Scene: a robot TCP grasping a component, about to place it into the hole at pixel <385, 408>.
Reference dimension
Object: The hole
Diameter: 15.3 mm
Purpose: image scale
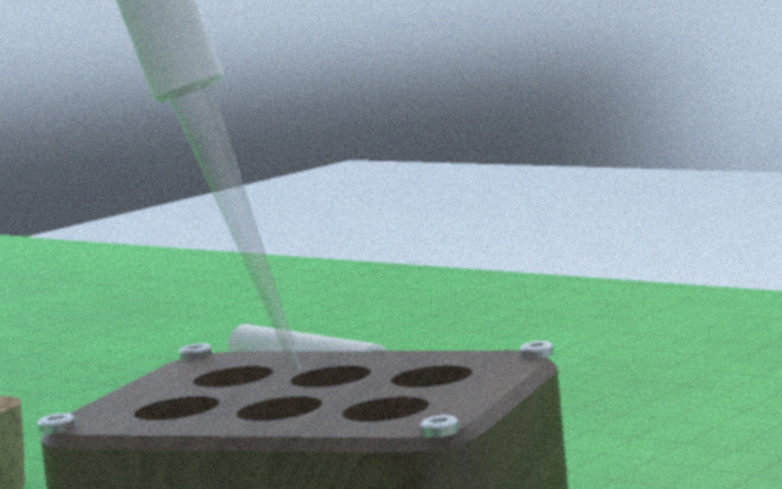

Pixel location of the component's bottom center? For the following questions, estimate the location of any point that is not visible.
(298, 371)

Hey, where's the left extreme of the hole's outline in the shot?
(341, 414)

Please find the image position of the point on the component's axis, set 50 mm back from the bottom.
(196, 106)

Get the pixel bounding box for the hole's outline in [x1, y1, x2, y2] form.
[341, 396, 429, 421]

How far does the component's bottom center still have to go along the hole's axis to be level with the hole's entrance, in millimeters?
7.6 mm

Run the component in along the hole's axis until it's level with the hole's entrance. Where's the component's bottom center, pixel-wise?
(303, 413)

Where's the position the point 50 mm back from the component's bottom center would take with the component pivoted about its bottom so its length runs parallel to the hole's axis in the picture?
(268, 90)

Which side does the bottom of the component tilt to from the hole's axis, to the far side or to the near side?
near side

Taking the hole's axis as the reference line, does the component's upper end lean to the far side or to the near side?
far side

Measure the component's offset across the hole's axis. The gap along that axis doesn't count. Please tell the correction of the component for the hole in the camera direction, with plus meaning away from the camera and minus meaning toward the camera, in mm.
-3.8 mm

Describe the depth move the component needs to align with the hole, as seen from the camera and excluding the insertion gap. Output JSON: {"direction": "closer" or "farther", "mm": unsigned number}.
{"direction": "closer", "mm": 3.8}
